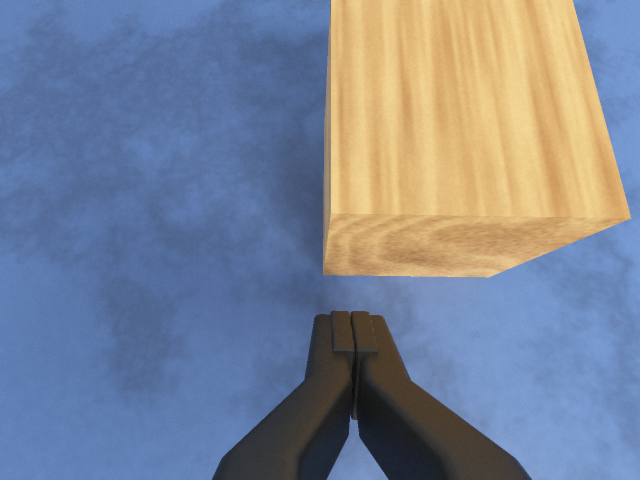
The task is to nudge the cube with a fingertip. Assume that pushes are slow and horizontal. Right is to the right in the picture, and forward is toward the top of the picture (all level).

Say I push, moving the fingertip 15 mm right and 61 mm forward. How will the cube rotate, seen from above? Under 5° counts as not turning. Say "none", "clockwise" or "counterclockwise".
clockwise
